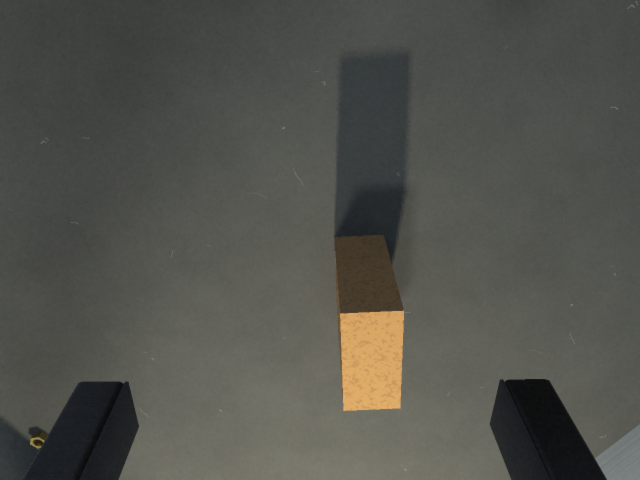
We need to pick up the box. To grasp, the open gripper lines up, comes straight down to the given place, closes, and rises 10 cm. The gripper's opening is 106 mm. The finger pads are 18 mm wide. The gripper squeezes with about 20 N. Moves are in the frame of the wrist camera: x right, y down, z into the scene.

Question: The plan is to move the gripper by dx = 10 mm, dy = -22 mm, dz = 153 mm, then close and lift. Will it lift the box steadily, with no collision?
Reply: Yes
